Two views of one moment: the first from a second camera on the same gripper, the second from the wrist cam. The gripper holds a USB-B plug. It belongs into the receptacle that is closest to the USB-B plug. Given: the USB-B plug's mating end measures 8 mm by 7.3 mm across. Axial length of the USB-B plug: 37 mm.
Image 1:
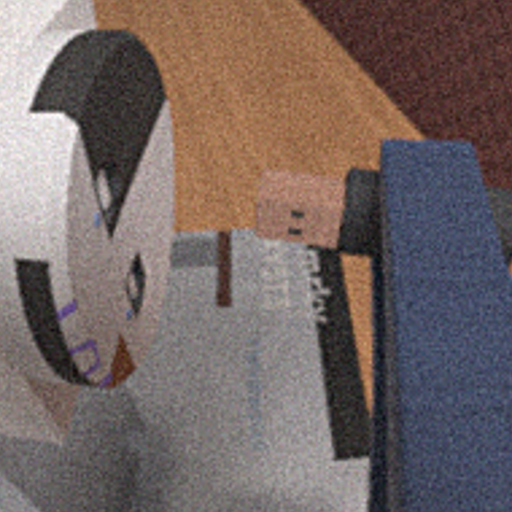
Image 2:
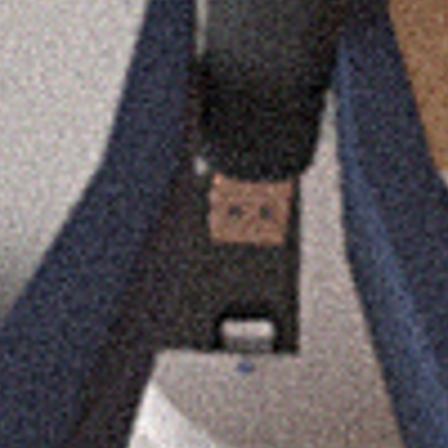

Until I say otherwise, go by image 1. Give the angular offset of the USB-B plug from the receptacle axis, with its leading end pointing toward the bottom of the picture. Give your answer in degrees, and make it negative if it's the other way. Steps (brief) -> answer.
Leading end at (259, 199)
30 mm back along its center line: (462, 226)
If it were straight, that would be at (466, 207)
The difference has a component of 19.1 px toward the bottom of the picture
At about 6.8 px/mm, that's 19.1 / 6.8 = 2.8 mm
Its rear end leans asin(2.8 / 30) = 5° that way, so its leading end points toward the top of the picture
Answer: -5

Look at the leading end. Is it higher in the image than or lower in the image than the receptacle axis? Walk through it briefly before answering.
Leading end at (259, 199), receptacle at (109, 188)
Gap along the axis ≈ 23.1 mm
Pushed straight in, it lands at (107, 192)
Its miss has a component of 4.9 px toward the bottom of the picture
Scale that way ≈ 6.75 px/mm
Offset = 4.9 / 6.75 = 0.7 mm
Answer: Lower

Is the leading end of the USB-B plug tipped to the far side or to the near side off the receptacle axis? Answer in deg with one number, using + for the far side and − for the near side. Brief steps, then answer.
If it were straight, the USB-B plug would be seen about 84° from end-on
It's seen about 86° from end-on
Its rear end leans 86 - 84 = 2° to the far side, so its leading end points to the near side
Answer: -2
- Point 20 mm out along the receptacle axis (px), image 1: (238, 193)
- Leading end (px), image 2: (246, 218)
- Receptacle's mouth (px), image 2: (247, 326)
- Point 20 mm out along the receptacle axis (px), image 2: (246, 229)
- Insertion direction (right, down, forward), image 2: [0.02, 0.78, 0.63]
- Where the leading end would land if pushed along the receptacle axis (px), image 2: (247, 332)
